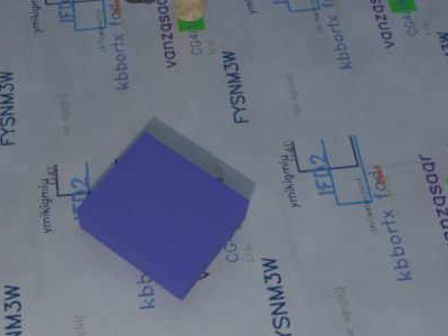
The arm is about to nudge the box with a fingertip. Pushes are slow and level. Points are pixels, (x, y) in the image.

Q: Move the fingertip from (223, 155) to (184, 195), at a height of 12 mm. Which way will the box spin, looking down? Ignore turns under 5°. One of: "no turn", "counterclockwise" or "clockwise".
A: no turn
